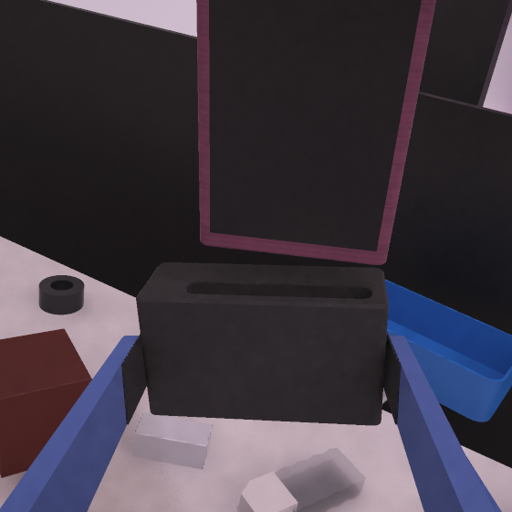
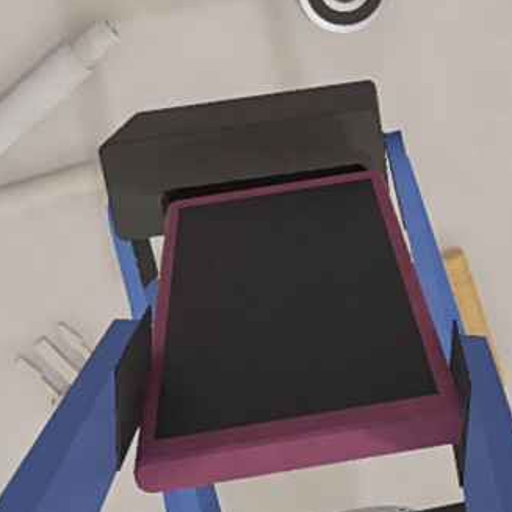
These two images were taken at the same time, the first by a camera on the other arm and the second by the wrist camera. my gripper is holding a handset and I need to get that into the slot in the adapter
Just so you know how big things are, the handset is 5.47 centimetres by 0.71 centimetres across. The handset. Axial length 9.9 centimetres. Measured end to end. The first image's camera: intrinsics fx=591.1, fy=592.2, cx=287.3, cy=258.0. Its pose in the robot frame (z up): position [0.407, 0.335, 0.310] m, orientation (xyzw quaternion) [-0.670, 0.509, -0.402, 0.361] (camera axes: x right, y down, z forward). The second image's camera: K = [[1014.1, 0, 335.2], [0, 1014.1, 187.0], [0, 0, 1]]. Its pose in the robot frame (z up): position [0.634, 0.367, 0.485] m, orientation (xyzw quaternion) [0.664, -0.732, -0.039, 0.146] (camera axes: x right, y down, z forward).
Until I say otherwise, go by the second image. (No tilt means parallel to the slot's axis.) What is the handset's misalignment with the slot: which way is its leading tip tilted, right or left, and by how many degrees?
Left, 9.0 degrees
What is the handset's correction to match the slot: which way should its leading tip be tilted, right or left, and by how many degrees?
Right, 9.0 degrees
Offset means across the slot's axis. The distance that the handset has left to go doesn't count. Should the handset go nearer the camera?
No
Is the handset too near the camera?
Yes
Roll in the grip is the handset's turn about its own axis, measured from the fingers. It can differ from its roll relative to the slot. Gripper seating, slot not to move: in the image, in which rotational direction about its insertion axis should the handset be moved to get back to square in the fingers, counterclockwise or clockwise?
Clockwise
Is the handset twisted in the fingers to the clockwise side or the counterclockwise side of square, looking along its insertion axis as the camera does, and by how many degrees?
the counterclockwise side, 9.5 degrees
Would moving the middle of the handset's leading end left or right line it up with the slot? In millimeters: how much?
left, 3.3 mm
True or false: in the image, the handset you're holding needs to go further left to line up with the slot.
True
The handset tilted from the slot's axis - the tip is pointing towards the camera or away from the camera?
towards
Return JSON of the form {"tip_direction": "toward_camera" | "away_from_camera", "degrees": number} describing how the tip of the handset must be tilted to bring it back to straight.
{"tip_direction": "away_from_camera", "degrees": 6.3}
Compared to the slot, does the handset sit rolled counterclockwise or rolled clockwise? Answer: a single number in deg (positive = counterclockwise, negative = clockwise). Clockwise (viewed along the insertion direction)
-0.7
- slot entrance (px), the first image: (278, 289)
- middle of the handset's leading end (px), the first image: (292, 250)
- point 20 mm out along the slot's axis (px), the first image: (276, 226)
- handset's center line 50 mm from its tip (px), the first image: (307, 79)
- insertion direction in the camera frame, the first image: [0.01, 0.92, 0.40]
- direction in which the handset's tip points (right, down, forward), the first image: [-0.07, 0.83, 0.55]
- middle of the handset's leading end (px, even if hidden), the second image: (276, 197)
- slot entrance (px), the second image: (264, 192)
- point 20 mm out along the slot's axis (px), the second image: (257, 214)
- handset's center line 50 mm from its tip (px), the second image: (286, 298)
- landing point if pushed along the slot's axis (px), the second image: (280, 184)
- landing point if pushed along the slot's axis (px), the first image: (293, 287)
